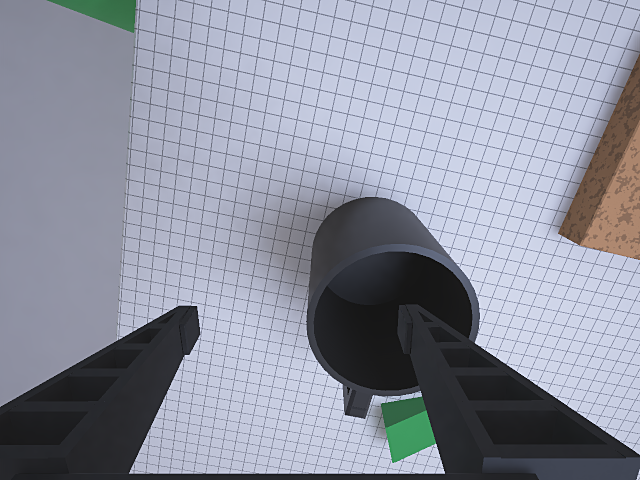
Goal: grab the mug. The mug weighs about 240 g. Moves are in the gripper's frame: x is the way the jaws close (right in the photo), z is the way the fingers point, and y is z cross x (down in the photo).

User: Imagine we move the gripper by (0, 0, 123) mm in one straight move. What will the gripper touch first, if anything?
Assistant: The mug

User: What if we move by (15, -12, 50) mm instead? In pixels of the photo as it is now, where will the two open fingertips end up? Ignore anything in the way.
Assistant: (257, 246) and (411, 245)

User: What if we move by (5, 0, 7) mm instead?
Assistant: (217, 311) and (408, 310)
